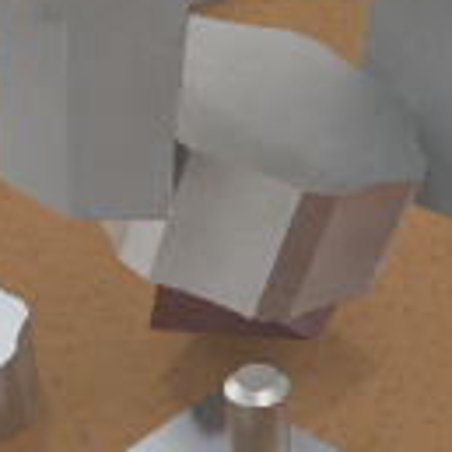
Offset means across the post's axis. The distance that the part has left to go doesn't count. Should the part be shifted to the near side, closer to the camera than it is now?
Yes
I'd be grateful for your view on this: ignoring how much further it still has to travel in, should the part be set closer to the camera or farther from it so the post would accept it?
closer
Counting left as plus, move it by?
-2 mm
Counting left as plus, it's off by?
2 mm
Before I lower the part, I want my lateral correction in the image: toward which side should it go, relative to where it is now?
The right.
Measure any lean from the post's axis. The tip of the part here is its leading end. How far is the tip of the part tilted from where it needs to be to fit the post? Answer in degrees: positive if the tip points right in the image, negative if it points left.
-19°
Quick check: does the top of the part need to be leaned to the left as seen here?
Yes.
